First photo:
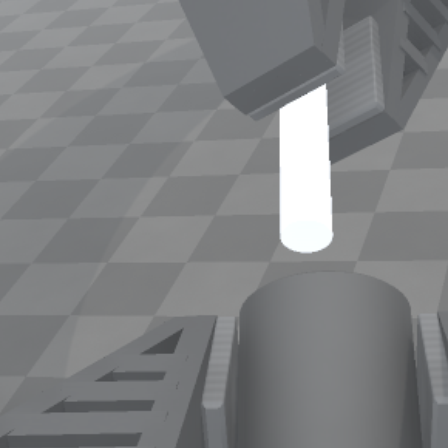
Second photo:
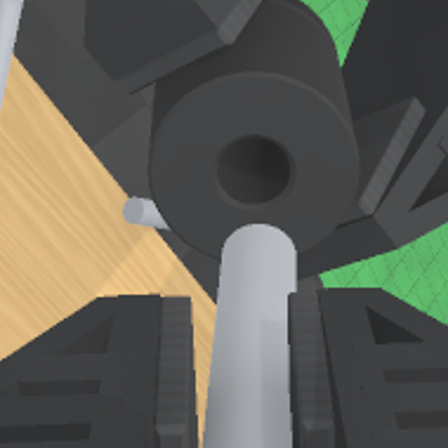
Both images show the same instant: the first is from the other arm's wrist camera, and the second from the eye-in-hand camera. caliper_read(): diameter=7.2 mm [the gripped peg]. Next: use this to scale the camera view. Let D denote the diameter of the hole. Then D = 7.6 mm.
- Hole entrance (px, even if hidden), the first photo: (325,314)
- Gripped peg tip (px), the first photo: (306,236)
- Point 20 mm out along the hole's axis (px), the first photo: (320,188)
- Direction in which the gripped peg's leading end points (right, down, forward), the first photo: [0.05, 0.83, -0.56]
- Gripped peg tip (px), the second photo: (259,256)
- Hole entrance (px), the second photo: (254,173)
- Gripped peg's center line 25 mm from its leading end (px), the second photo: (249,413)
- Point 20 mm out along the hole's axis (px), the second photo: (259,266)
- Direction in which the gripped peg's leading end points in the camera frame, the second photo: [0.02, -0.54, 0.84]
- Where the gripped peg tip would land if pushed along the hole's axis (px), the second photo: (255,196)
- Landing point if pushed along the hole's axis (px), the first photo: (308,320)
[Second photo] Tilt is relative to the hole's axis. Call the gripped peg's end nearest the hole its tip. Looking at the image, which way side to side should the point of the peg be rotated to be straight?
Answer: Left
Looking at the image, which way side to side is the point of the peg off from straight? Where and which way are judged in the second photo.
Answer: Right
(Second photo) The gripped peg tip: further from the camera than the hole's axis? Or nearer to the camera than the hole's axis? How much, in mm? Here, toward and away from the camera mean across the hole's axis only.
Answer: Further, 2.7 mm
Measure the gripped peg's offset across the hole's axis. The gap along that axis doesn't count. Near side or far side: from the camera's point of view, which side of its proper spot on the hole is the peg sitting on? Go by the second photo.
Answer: Far side
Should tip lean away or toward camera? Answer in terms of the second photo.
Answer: away
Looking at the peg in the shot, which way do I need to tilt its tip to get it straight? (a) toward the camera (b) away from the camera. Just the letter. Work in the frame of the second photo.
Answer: b
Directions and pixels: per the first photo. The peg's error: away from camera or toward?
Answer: Away from the camera.
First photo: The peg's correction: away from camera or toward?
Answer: Toward the camera.
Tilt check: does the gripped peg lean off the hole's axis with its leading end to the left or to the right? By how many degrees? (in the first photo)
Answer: 0°
